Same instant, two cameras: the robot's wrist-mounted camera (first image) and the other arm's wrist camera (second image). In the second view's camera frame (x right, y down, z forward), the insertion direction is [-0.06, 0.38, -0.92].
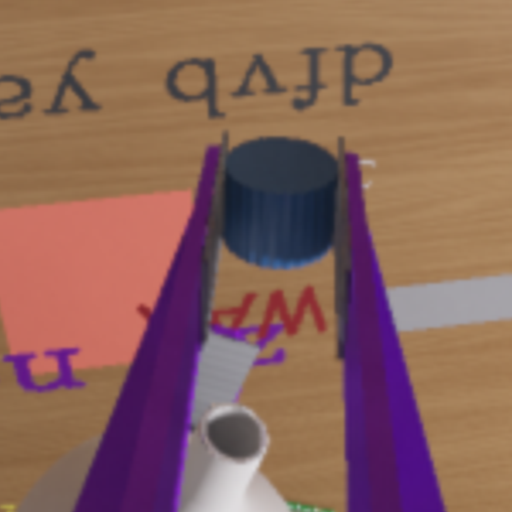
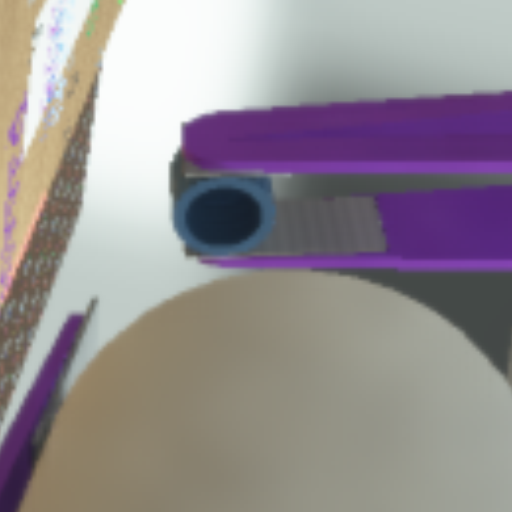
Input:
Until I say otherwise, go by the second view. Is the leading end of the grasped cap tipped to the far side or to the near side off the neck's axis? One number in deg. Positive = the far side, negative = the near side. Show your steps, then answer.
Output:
Leading end at (223,217)
10 mm back along its center line: (220,181)
If it were straight, that would be at (229,195)
The difference has a component of 13.8 px to the near side
At about 5.15 px/mm, that's 13.8 / 5.15 = 2.7 mm
Its back end leans asin(2.7 / 10) = 16° that way, so its leading end points to the far side
Final answer: 16

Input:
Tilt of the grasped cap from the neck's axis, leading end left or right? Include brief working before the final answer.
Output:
Leading end at (223,217)
10 mm back along its center line: (220,181)
If it were straight, that would be at (229,195)
The difference has a component of 10.4 px left
At about 5.59 px/mm, that's 10.4 / 5.59 = 1.9 mm
Its back end leans asin(1.9 / 10) = 11° that way, so its leading end points right
Final answer: Right

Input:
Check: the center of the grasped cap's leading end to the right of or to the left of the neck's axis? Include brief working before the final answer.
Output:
Leading end at (223,217), neck at (304,323)
Gap along the axis ≈ 29.5 mm
Pushed straight on, it lands at (205,296)
Its miss has a component of 102.2 px left
Scale that way ≈ 6.66 px/mm
Offset = 102.2 / 6.66 = 15.3 mm
Final answer: Left

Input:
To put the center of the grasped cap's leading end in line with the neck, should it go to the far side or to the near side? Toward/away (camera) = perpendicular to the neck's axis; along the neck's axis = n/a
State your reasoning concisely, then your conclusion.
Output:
The second view: leading end at (223,217), neck at (304,323)
The first view: leading end at (277,236), neck at (234,432)
Let g be the gap along the axis, d the offset away from the second view's camera, and s the offset to the right in the second view
s ≈ -15.3 mm
In the second view it looks 17.1 mm out along the axis: 0.48 g - 0.87 d - 0.08 s = 17.1
In the first view it looks 29.1 mm out along the axis: 0.64 g + 0.3 d - 0.71 s = 29.1
Solving: g = 29.4 mm, d = -2.0 mm
Final answer: Far side
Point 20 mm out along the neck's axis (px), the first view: (273,353)
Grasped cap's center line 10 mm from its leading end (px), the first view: (280,182)
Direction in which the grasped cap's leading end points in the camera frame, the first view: [-0.05, 0.92, 0.39]
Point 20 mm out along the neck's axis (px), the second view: (308,265)
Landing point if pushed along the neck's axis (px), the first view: (222,354)

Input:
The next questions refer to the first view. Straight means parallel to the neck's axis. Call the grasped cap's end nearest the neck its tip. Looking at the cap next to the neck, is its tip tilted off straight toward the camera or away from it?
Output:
Its tip is tilted off toward the camera.

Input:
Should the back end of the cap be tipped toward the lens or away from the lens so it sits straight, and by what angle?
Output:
Toward the lens, 5°

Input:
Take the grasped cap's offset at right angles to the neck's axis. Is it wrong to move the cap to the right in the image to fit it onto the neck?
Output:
No
